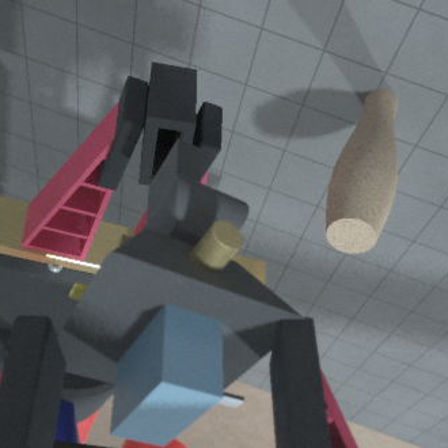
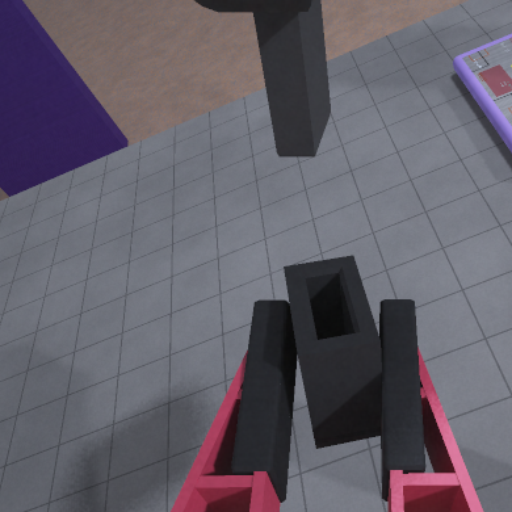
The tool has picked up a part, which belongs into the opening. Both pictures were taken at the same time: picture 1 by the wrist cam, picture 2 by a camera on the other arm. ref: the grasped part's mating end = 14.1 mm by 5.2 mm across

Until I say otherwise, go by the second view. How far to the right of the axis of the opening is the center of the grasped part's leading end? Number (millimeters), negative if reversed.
-0.1

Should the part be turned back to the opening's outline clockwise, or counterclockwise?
counterclockwise

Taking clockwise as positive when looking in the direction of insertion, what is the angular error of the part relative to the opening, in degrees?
18°

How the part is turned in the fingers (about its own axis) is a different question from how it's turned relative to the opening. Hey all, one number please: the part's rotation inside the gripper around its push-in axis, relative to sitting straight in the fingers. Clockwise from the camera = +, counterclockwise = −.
28°

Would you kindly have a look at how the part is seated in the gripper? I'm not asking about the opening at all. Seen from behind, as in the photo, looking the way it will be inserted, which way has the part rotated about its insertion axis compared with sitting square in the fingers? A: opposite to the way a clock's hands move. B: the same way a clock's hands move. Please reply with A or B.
B

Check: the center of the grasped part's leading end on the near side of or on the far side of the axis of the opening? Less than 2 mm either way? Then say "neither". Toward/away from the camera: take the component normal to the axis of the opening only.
far side

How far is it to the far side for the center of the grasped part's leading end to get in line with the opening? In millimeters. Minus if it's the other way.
-13.7

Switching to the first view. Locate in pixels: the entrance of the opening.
(165, 155)

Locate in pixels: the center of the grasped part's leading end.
(174, 166)

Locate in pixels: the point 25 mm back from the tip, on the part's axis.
(170, 256)

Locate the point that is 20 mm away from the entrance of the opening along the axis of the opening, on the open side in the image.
(162, 212)

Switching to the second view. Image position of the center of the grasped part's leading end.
(306, 134)

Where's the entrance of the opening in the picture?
(328, 300)

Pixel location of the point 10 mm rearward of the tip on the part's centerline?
(296, 62)

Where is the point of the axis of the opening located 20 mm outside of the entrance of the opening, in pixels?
(313, 183)

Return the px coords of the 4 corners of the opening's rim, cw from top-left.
(304, 274), (338, 269), (354, 329), (317, 336)

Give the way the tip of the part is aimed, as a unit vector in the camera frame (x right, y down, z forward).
[0.03, 0.72, 0.69]

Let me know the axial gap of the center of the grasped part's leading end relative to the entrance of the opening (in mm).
20.3

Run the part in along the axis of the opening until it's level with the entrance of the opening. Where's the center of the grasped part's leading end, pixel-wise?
(320, 248)

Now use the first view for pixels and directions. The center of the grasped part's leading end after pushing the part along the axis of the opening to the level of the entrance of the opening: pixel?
(177, 108)
